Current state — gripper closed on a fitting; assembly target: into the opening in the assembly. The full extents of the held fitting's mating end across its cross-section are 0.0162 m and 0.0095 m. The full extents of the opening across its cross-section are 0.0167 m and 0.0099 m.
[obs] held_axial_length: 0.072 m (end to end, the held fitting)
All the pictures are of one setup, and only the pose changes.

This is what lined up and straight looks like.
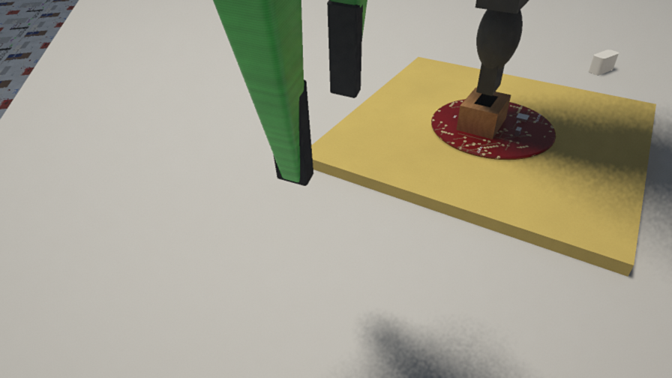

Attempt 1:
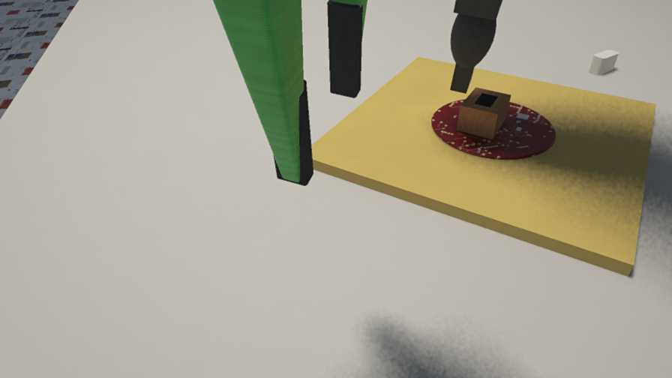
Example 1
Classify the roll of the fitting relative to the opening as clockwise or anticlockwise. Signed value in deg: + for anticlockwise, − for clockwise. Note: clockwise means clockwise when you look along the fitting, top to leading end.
10
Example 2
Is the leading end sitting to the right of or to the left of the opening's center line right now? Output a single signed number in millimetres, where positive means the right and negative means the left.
-15.9
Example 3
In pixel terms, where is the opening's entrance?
(486, 100)
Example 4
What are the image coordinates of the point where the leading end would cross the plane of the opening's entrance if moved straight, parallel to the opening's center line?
(458, 99)
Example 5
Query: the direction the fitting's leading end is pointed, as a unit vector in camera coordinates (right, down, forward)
[-0.02, 0.71, 0.71]
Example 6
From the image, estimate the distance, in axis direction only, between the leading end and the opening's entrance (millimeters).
9.4

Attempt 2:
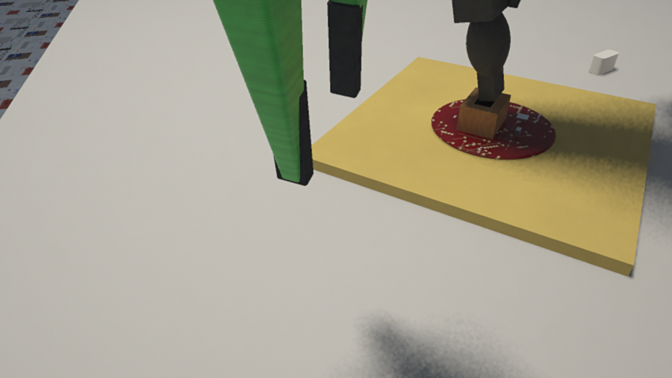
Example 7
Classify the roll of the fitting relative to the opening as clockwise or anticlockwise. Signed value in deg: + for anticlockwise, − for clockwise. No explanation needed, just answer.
-4
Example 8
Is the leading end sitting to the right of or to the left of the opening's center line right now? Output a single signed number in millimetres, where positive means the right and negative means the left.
2.7
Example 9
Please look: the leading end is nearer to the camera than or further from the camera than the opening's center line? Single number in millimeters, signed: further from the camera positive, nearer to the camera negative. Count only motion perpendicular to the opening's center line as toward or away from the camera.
1.9
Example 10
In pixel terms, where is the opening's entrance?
(486, 100)
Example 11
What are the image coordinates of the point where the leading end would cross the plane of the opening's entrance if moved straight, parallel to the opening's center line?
(491, 99)
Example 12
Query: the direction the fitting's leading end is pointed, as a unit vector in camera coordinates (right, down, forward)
[0.24, 0.82, 0.53]
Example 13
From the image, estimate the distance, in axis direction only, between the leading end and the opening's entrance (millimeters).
2.6

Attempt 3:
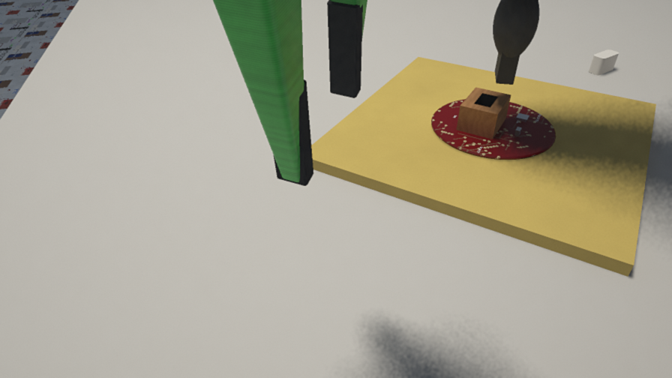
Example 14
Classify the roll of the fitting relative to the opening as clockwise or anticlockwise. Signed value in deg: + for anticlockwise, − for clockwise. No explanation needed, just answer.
19
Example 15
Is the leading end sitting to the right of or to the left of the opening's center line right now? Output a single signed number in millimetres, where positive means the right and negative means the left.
7.1
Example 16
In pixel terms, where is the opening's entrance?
(486, 100)
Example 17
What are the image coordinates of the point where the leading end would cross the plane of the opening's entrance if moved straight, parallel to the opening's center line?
(498, 100)
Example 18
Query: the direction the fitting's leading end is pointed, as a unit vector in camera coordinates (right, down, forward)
[0.02, 0.79, 0.61]
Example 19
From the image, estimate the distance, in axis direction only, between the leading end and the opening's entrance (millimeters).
13.8

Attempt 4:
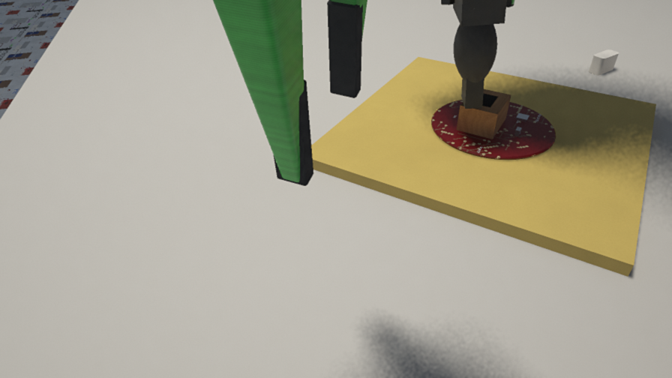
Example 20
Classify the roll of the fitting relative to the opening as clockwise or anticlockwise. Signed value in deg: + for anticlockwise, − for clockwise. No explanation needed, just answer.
26
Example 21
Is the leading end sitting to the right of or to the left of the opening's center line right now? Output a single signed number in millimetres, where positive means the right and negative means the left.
-8.0
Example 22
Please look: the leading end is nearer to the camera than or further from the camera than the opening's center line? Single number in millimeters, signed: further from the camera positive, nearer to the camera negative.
-10.3
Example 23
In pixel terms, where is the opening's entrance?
(486, 100)
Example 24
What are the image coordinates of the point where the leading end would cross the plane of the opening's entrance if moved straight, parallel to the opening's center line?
(470, 105)
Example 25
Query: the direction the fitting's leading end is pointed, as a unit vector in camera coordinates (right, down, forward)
[0.10, 0.82, 0.56]
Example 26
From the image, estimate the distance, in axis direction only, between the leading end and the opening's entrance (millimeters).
2.0

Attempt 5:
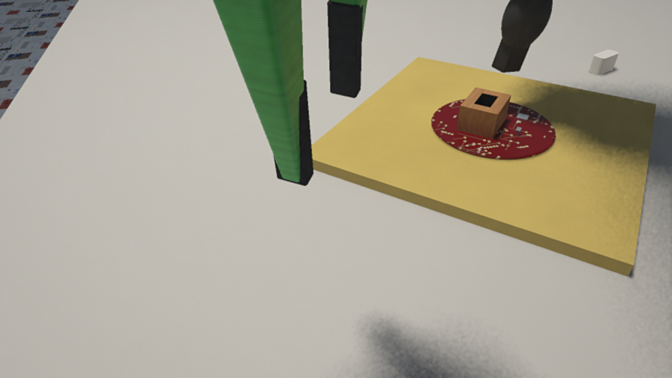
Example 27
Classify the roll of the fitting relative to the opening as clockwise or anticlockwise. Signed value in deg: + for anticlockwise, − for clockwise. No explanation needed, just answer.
-27
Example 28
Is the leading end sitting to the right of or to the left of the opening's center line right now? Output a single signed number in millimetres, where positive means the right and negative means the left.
7.3
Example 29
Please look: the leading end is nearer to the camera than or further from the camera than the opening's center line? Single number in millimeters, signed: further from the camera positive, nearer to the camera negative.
25.8
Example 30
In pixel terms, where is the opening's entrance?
(486, 100)
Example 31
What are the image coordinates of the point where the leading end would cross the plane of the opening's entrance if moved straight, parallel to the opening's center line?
(502, 84)
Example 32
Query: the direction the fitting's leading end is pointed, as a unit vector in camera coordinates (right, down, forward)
[-0.18, 0.80, 0.57]
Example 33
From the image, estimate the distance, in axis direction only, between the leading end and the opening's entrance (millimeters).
10.0

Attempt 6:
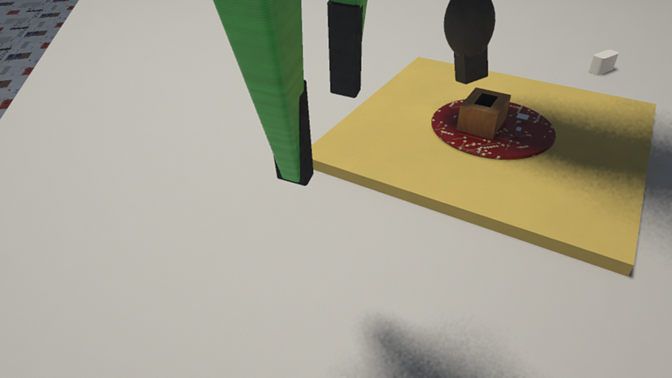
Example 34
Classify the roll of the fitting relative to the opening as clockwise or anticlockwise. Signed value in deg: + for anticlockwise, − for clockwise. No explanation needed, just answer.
-33
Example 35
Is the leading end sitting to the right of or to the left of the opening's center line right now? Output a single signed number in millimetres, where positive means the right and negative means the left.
-10.3
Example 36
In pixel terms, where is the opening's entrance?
(486, 100)
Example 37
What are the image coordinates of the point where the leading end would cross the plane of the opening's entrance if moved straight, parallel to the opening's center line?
(468, 97)
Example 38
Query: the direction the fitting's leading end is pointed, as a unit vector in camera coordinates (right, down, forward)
[0.18, 0.85, 0.50]
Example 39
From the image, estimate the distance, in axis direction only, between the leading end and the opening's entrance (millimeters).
12.1
